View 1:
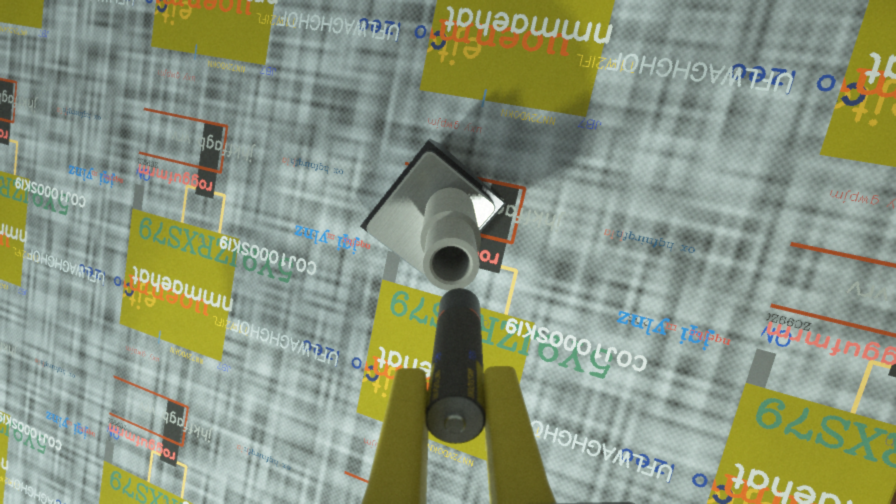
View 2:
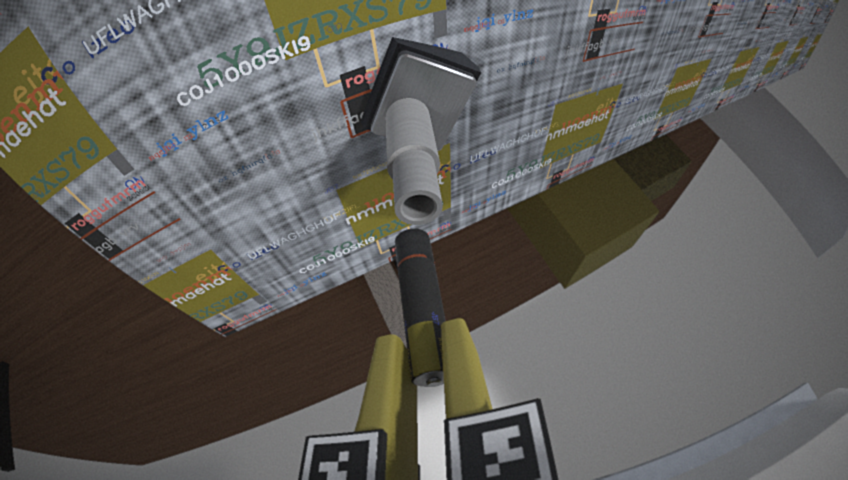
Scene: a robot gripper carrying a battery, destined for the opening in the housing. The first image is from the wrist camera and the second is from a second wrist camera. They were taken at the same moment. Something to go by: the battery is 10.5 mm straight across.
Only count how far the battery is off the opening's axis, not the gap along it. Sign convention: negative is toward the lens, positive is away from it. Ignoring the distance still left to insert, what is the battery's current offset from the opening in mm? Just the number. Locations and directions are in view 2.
-4.2
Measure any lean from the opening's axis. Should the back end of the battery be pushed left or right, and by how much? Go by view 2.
Left, 2°
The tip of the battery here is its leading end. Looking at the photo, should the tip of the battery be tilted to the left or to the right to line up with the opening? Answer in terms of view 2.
To the right.
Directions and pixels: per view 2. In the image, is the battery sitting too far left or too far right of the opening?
Left
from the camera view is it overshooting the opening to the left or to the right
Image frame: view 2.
to the left
